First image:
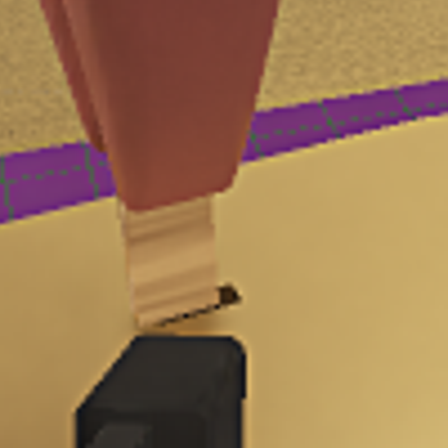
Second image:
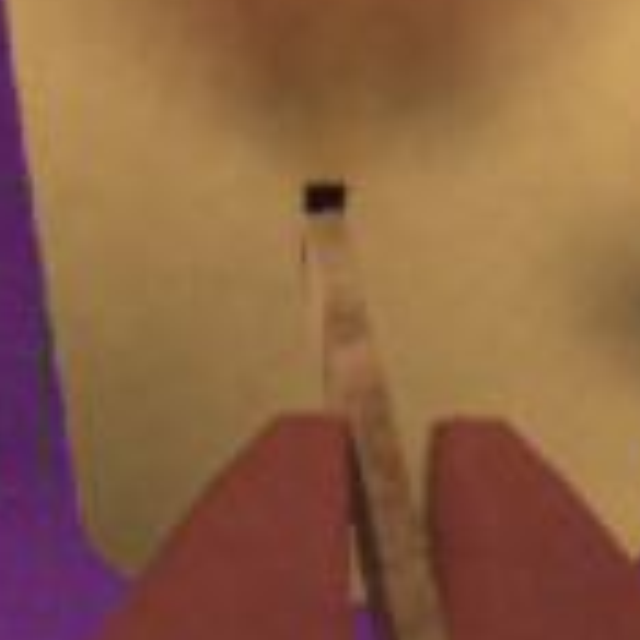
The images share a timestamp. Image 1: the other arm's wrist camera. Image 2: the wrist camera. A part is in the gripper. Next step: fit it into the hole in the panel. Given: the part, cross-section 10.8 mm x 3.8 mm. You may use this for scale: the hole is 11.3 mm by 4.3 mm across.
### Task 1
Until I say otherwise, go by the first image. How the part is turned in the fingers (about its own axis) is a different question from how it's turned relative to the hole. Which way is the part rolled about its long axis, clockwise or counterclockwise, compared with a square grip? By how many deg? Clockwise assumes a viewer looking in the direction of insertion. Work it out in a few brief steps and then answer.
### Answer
Across its leading end, its midline runs from [135, 318] to [214, 295]
Square in the fingers, that would run from [135, 318] to [214, 295]
So it's rolled about 0°
So: 0 degrees

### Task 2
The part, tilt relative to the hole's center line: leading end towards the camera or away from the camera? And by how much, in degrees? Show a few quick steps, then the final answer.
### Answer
If it were straight, the part would be seen about 52° from end-on
It's seen about 44° from end-on
Its back end leans 52 - 44 = 8° towards the camera, so its leading end points away from the camera
So: Away, 8 degrees

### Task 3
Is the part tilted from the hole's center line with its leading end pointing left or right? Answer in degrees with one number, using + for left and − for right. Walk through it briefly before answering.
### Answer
Leading end at [175, 306]
10 mm back along its center line: [169, 252]
If it were straight, that would be at [167, 245]
The difference has a component of 2.1 px right
At about 7.99 px/mm, that's 2.1 / 7.99 = 0.3 mm
Its back end leans asin(0.3 / 10) = 2° that way, so its leading end points left
So: +2

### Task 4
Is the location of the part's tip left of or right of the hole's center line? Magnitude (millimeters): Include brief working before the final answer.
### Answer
Leading end at [175, 306], hole at [196, 304]
Gap along the axis ≈ 0.4 mm
Pushed straight in, it lands at [175, 309]
Its miss has a component of 21.4 px left
Scale that way ≈ 7.69 px/mm
Offset = 21.4 / 7.69 = 2.8 mm
So: Left, 2.8 mm
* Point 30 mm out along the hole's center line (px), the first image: [172, 109]
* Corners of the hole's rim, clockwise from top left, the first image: [150, 306], [231, 283], [242, 301], [159, 325]
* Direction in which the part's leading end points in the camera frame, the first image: [-0.04, 0.73, 0.68]
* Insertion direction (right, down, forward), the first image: [0.01, 0.81, 0.59]
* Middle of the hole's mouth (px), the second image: [323, 227]
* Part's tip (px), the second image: [321, 250]
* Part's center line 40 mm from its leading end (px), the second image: [394, 569]
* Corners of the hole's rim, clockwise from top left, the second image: [303, 184], [346, 184], [342, 268], [301, 268]
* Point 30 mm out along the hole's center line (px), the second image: [331, 455]
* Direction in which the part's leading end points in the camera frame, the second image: [-0.13, -0.72, 0.68]
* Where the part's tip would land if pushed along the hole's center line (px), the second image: [321, 248]

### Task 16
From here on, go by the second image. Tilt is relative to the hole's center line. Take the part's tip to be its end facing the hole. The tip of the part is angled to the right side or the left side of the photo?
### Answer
It is angled to the left side.
